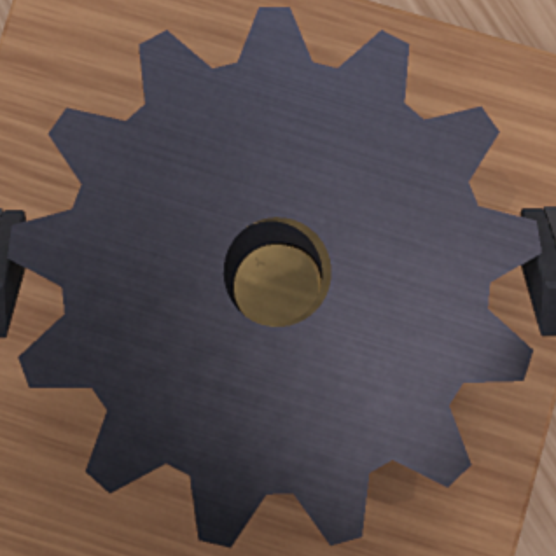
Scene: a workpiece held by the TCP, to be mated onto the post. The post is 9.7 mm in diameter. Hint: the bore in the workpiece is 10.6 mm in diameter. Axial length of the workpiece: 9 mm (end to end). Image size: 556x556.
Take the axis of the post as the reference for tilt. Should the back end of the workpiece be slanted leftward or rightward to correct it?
It should be slanted leftward.
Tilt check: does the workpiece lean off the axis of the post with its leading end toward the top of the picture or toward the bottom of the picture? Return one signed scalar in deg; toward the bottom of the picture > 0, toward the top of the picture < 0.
1
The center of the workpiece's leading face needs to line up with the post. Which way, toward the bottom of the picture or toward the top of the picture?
down
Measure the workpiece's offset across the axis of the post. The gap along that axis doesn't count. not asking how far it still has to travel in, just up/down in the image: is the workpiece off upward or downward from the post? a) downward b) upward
b
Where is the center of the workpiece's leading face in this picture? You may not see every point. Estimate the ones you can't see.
(271, 273)
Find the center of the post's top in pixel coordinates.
(276, 287)
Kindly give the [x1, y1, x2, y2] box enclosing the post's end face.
[234, 245, 318, 329]
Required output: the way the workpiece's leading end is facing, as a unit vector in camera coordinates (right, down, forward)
[-0.07, 0.17, 0.98]
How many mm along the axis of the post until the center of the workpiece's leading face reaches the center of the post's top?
Hard to tell when looking along the axis: about 15 to 36 mm. A look from the side would help.
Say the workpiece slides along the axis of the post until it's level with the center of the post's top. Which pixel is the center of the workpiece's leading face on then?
(278, 271)
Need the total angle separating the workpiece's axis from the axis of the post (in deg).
6
